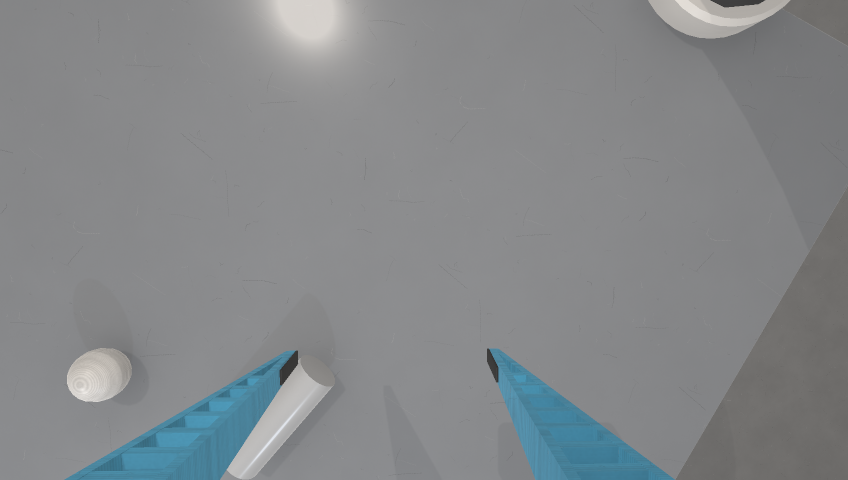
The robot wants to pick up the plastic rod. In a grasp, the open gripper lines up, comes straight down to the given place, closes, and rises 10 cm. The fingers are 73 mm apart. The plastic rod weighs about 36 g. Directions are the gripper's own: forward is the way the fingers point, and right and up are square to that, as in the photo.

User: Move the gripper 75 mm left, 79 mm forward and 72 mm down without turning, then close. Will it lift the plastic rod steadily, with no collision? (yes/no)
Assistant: no
